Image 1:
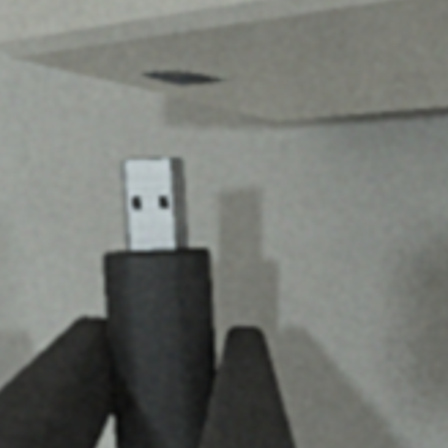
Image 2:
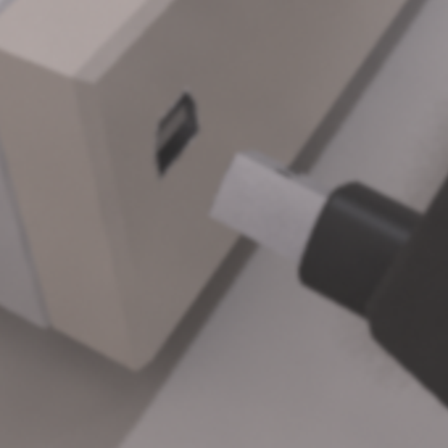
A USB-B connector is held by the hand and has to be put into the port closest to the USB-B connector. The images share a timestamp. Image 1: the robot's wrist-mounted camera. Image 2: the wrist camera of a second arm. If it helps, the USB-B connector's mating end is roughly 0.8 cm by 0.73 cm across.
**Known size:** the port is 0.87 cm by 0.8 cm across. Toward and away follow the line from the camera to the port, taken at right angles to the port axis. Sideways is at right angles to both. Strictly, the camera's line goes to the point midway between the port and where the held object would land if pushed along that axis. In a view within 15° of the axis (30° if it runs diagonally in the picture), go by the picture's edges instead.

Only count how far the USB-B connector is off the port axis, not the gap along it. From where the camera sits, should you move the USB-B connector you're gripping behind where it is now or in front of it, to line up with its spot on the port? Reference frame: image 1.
In front
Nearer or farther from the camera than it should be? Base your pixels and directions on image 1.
farther
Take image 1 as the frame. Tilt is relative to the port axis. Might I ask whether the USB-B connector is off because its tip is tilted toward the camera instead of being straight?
Yes
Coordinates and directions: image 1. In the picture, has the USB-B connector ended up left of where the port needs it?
Yes
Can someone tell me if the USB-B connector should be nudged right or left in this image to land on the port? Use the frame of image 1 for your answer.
It should be nudged right.
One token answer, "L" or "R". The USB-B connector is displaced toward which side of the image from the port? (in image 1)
L
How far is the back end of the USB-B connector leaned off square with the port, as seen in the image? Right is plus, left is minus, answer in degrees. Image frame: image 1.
7°
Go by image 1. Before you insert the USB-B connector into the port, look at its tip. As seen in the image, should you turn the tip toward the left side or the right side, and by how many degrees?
The right side, 7 degrees
